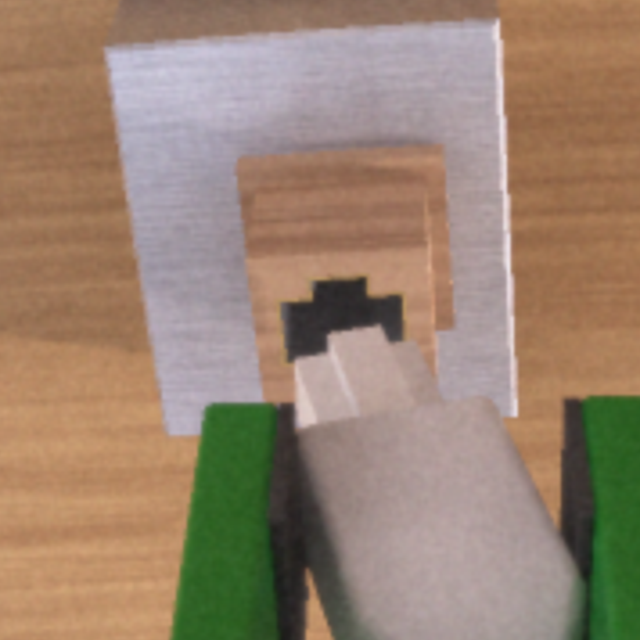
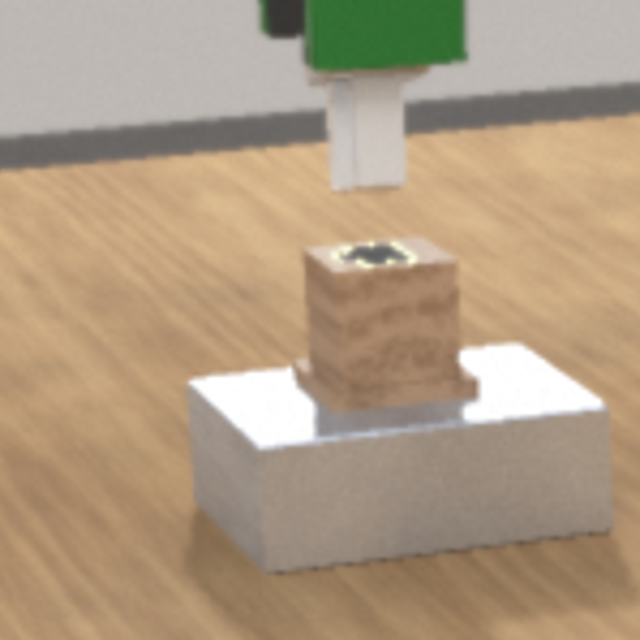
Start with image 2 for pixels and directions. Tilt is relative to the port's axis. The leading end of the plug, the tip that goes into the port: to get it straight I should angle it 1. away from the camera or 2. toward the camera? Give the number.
1

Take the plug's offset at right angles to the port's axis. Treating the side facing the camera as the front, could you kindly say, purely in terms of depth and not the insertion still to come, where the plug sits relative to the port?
Behind it
